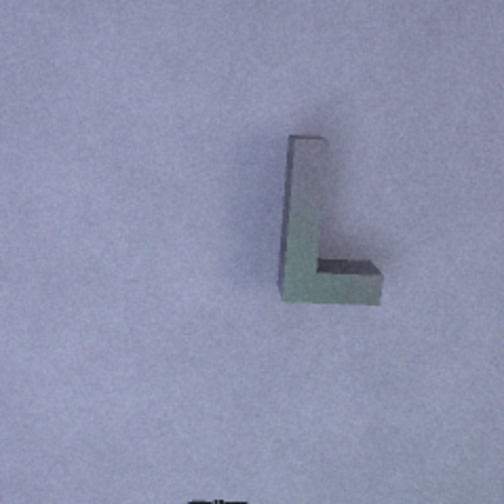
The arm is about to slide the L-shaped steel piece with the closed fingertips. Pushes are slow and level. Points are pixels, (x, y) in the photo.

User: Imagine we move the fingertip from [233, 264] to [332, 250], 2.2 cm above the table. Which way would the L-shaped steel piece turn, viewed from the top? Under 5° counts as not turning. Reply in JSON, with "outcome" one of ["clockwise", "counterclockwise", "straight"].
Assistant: {"outcome": "counterclockwise"}

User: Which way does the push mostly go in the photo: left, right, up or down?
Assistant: right
